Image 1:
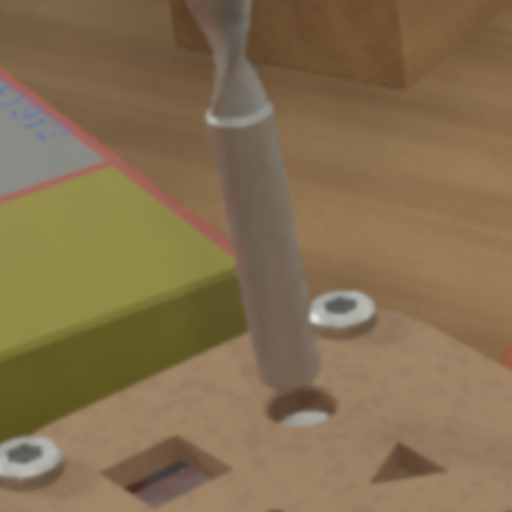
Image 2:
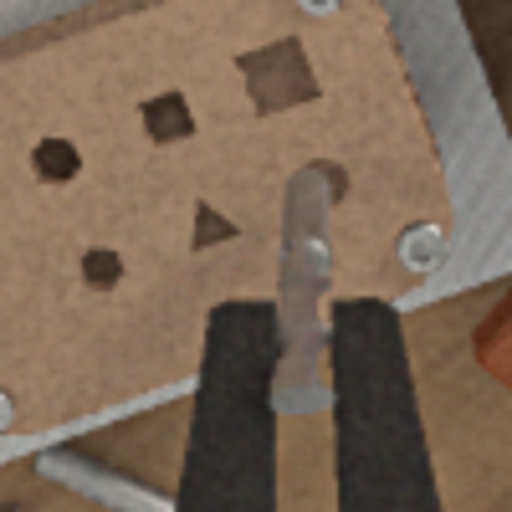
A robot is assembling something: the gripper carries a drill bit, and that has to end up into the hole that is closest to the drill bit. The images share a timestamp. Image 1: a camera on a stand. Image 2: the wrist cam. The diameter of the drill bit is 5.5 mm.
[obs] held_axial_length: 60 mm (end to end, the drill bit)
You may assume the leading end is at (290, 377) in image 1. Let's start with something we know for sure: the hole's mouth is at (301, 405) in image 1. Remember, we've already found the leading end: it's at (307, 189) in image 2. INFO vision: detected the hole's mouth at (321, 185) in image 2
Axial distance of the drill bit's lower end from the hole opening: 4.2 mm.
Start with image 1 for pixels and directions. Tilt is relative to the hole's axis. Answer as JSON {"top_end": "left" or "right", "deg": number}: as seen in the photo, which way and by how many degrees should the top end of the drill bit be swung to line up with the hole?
{"top_end": "right", "deg": 2.6}
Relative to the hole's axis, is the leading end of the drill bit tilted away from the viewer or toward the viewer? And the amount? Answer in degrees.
away, 0.5°
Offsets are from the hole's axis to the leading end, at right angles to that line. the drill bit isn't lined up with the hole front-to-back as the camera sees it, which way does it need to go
back, away from the camera
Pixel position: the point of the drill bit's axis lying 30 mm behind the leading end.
(232, 75)
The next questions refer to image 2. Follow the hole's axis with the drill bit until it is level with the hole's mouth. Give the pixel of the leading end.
(307, 177)
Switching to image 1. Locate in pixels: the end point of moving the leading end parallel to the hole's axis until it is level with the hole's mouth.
(296, 417)
